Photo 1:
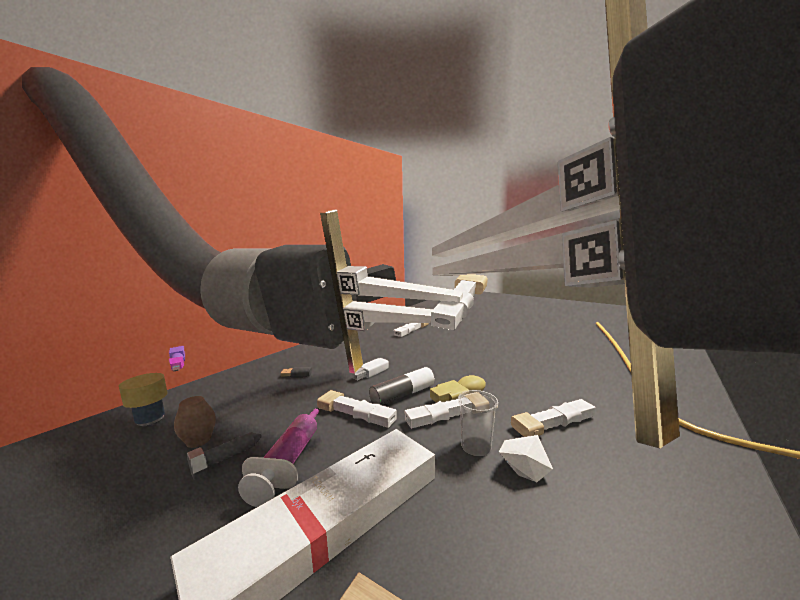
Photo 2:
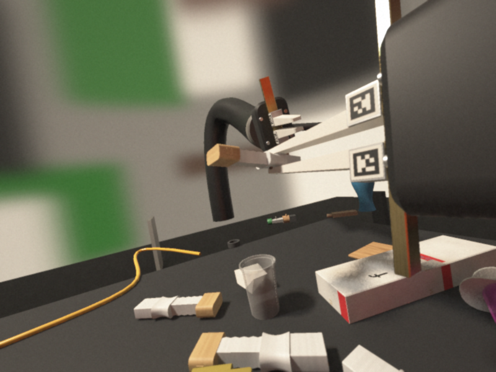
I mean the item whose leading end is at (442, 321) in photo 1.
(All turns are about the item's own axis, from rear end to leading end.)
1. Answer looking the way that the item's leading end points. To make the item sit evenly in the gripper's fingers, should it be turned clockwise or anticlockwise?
Clockwise
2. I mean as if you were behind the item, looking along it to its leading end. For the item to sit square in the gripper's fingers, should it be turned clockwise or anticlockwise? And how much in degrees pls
Clockwise, 4.9°
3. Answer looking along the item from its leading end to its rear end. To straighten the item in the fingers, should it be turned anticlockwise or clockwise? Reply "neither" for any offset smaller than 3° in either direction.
Anticlockwise
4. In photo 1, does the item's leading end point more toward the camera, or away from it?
Toward
